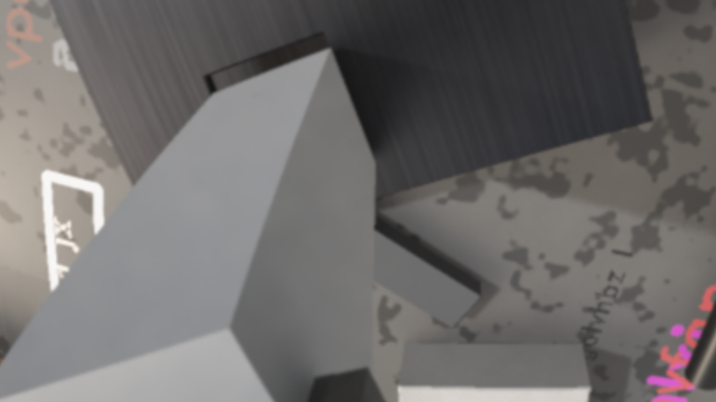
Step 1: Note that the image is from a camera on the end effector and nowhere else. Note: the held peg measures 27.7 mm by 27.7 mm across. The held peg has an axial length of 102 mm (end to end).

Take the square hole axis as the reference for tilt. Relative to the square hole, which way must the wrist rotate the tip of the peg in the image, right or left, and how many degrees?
Right, 7 degrees

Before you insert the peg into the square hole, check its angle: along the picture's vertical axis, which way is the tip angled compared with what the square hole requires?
Down

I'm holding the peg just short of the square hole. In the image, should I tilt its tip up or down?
Up

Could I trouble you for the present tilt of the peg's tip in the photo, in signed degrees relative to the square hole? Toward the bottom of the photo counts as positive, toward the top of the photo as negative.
+2°

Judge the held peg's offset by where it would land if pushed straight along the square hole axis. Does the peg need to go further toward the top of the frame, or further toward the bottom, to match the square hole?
Further toward the top

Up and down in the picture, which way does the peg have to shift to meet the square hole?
Up

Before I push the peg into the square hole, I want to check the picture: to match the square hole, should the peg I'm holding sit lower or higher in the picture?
higher

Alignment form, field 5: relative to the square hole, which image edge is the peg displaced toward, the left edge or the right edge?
Right edge

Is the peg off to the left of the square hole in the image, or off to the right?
It's off to the right.

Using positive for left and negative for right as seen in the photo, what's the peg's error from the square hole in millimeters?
-3.0 mm
